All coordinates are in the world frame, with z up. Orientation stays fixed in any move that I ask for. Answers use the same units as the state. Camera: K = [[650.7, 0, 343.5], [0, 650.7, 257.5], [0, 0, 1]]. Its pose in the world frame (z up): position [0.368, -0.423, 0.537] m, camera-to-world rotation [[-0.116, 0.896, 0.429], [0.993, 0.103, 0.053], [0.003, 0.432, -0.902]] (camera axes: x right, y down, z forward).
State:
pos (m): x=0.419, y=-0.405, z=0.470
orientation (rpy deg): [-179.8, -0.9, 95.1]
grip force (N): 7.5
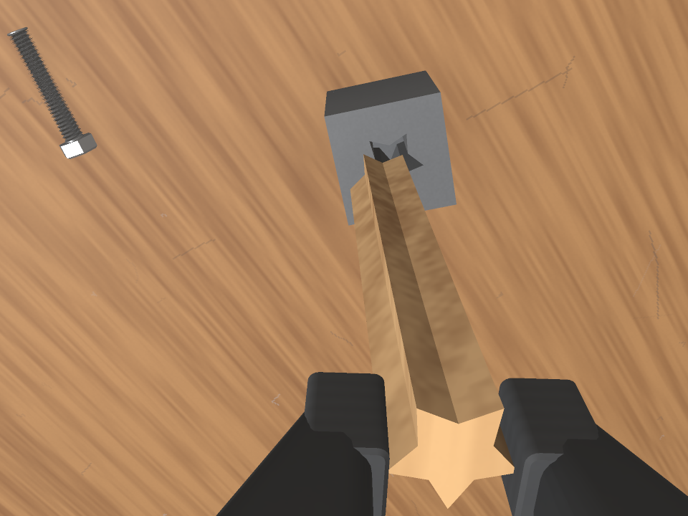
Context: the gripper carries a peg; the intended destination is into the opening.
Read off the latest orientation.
[-179.8, -0.9, 95.1]

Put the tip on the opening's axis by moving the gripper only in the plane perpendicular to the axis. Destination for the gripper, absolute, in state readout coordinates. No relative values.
x=0.418, y=-0.402, z=0.470

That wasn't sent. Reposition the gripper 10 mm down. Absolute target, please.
x=0.419, y=-0.405, z=0.460
